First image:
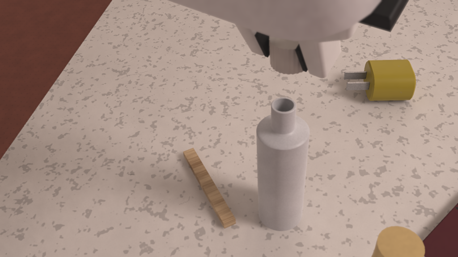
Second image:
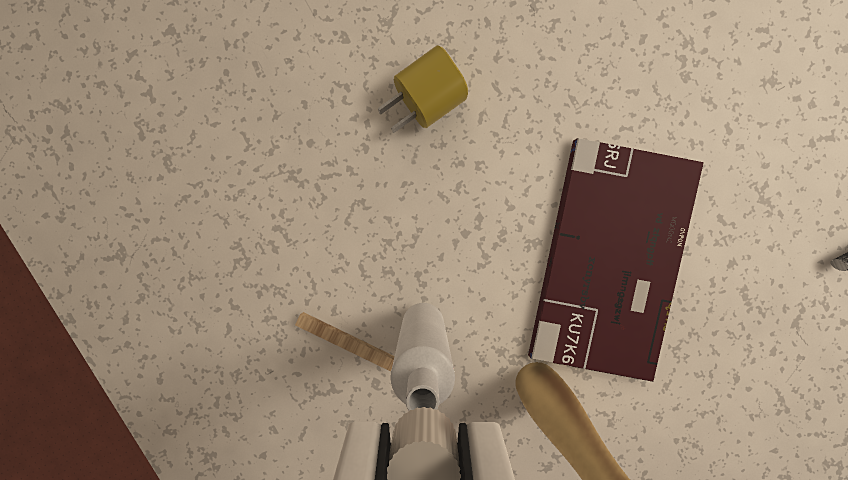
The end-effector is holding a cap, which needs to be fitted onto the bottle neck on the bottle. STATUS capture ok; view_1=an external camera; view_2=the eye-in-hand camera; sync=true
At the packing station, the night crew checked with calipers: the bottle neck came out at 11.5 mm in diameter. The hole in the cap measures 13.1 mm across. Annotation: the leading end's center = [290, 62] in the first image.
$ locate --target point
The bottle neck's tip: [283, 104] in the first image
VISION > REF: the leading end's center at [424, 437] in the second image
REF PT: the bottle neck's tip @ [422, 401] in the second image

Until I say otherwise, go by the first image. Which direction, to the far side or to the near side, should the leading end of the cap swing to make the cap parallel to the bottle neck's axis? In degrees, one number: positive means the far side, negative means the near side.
-1
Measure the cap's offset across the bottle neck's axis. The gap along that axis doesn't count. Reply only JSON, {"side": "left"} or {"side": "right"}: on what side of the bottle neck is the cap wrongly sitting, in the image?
{"side": "right"}
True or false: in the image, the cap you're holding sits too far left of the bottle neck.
False
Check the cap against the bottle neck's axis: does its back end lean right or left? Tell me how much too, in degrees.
2° left
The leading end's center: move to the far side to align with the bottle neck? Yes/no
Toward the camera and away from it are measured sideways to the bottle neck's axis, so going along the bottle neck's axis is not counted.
No
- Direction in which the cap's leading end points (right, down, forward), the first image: [0.10, 0.71, 0.70]
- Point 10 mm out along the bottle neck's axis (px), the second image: [422, 420]
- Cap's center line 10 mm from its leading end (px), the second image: [423, 468]
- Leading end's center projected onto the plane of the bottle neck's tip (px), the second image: [424, 392]
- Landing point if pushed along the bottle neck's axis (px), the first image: [288, 101]
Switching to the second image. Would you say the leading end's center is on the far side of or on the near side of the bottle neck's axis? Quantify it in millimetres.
3.3 mm to the near side
